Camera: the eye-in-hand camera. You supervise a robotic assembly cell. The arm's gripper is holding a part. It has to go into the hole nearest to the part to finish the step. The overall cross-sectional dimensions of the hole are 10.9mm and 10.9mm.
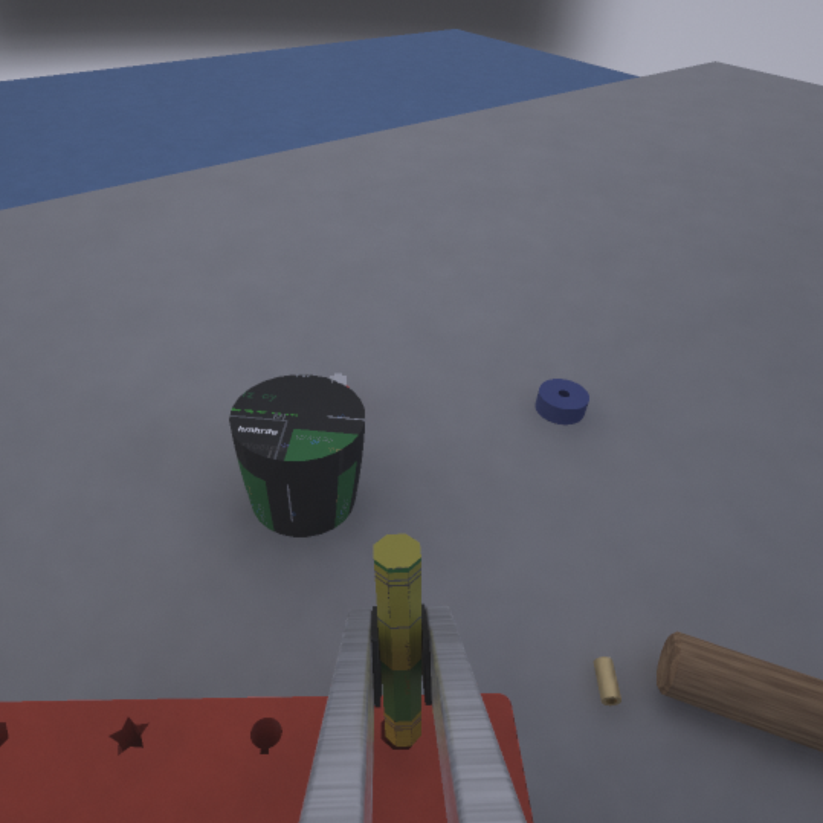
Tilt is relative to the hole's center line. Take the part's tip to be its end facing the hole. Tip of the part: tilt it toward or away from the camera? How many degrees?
Away, 5°
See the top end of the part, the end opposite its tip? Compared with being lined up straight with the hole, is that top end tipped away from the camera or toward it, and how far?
Away from the camera, 5 degrees.
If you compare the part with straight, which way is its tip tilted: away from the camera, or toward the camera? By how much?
Toward the camera, 5 degrees
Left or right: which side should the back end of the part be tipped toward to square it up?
Right
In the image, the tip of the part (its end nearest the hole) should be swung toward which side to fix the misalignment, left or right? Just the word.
left
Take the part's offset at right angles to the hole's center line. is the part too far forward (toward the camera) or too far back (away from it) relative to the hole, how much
too far forward, 3.3 mm
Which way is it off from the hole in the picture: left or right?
Right
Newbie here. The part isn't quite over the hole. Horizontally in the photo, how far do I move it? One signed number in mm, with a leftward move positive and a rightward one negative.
+0.9 mm
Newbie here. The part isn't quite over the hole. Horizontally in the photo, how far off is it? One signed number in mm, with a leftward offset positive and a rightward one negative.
-0.9 mm
